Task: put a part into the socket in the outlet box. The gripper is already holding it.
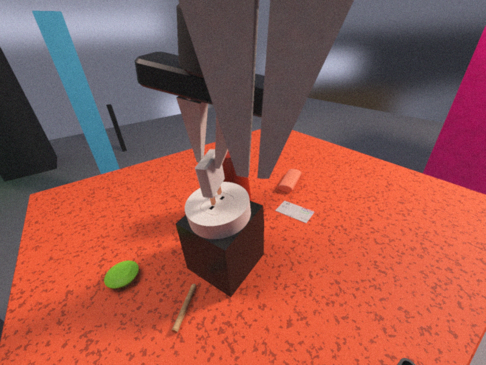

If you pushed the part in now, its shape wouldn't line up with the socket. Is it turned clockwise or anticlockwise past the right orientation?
It's turned anticlockwise past it.
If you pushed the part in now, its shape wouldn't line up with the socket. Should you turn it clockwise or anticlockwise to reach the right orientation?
Turn it clockwise.
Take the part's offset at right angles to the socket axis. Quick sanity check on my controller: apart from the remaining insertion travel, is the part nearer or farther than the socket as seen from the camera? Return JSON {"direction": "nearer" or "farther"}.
{"direction": "farther"}
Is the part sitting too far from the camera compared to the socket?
Yes
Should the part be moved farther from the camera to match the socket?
No
